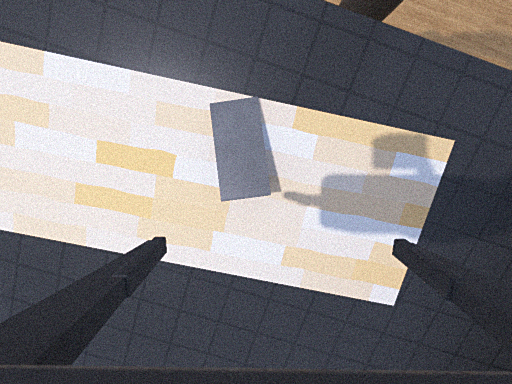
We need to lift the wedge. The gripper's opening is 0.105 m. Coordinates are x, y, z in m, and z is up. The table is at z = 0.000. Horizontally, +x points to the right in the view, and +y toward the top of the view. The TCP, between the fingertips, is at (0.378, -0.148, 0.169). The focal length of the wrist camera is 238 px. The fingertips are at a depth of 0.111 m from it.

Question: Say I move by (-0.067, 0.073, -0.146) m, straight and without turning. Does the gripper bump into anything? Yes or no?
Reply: No

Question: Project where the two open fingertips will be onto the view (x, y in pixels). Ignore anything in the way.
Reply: (149, 115) and (253, 115)
